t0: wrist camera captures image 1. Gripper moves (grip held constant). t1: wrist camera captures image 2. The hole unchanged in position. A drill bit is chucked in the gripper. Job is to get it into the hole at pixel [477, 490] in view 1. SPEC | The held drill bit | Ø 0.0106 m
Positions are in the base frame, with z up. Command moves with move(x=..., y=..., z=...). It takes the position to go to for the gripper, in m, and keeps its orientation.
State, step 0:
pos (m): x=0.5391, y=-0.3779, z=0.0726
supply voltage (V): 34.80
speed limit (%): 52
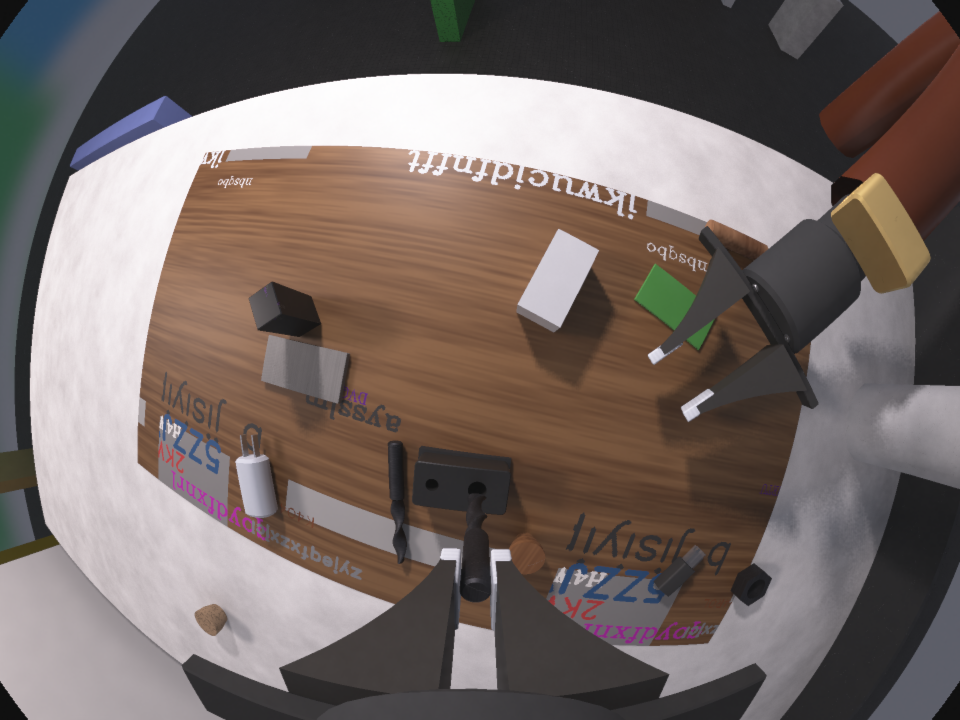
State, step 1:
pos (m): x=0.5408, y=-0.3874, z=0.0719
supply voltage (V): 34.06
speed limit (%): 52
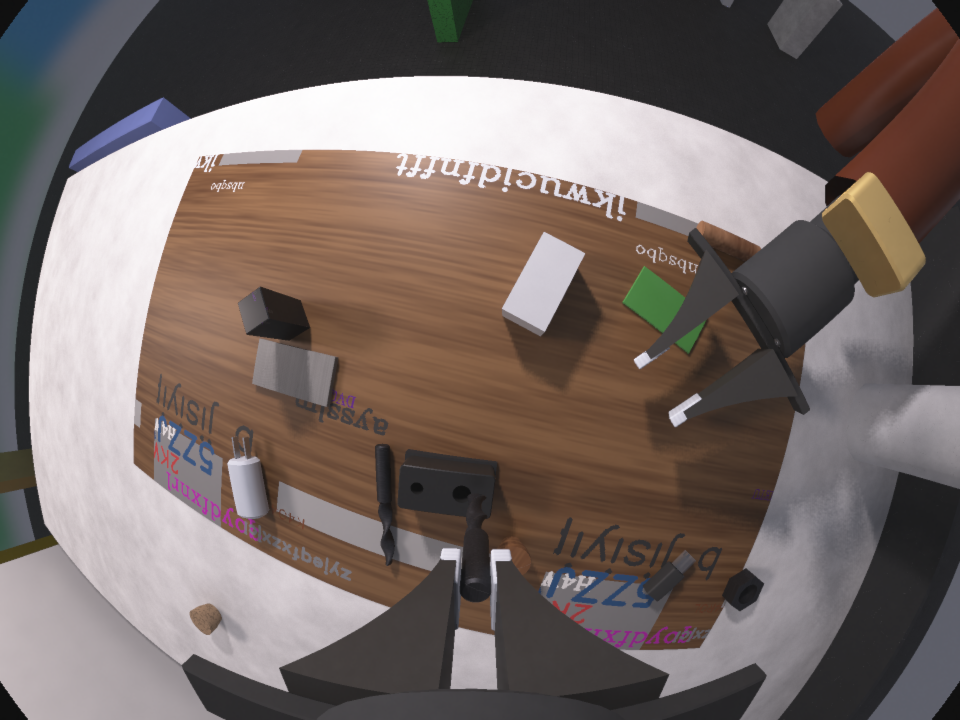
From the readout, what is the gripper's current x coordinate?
0.5408 m
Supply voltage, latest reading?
34.06 V
